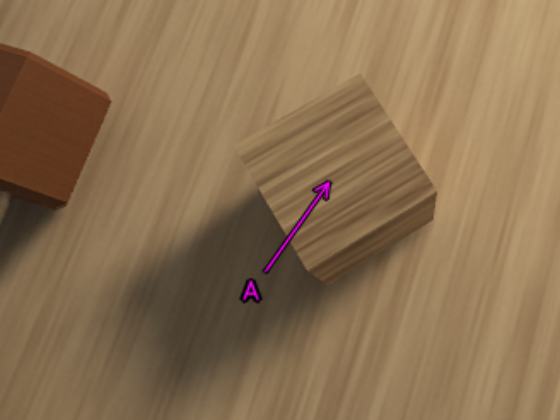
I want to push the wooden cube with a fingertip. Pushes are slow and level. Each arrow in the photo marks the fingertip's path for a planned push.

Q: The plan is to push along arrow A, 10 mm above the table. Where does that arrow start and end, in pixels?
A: From [265, 271] to [328, 183]

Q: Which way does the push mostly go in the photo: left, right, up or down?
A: up

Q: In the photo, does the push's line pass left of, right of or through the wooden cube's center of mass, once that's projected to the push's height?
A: Left of it

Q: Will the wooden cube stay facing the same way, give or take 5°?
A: No.
